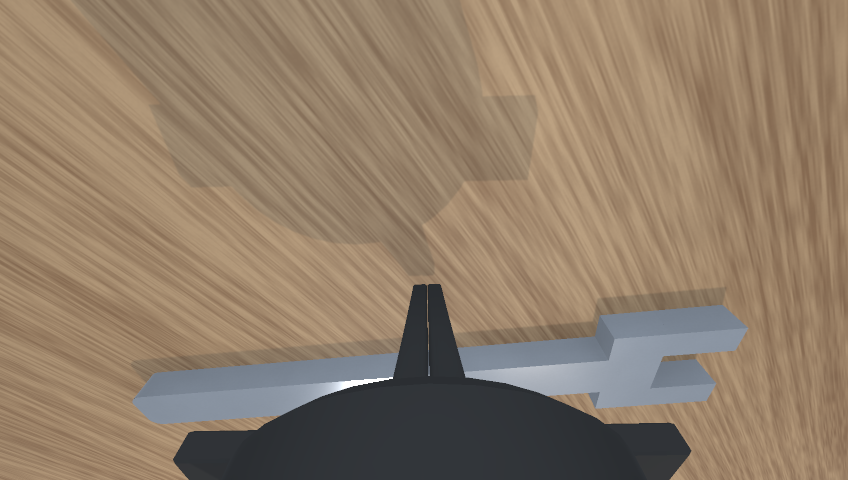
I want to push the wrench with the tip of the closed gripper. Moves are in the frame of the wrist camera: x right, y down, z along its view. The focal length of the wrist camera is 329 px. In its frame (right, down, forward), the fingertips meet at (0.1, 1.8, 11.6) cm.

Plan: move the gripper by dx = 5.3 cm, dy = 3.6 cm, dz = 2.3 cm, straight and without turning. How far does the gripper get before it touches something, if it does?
About 4.9 cm

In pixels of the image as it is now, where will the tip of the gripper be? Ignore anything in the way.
(553, 367)

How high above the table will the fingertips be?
0.6 cm

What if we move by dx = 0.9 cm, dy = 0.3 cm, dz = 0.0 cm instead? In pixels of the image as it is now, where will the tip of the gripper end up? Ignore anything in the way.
(452, 297)
